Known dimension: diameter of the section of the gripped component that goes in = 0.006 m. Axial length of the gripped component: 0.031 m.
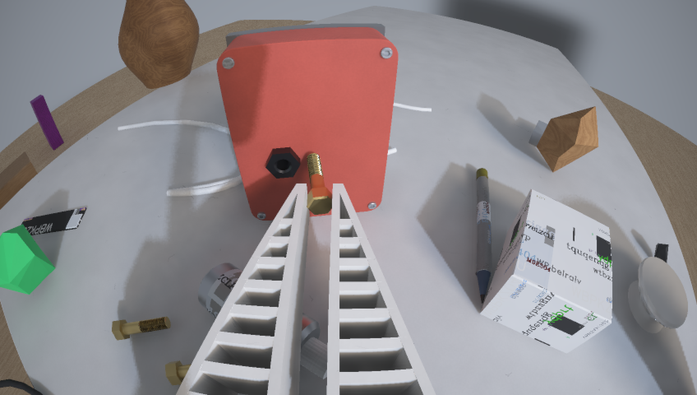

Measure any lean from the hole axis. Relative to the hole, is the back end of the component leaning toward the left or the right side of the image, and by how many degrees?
Toward the right side, 1.8 degrees

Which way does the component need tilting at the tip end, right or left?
Right

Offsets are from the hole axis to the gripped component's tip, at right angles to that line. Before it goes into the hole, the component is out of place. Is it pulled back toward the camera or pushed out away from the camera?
Pulled back

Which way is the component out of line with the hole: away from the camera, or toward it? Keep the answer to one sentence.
It is out of line toward the camera.

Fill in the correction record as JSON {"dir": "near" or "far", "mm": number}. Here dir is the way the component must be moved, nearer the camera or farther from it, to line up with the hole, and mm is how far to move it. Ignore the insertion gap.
{"dir": "far", "mm": 4.1}

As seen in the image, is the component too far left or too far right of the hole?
Too far right
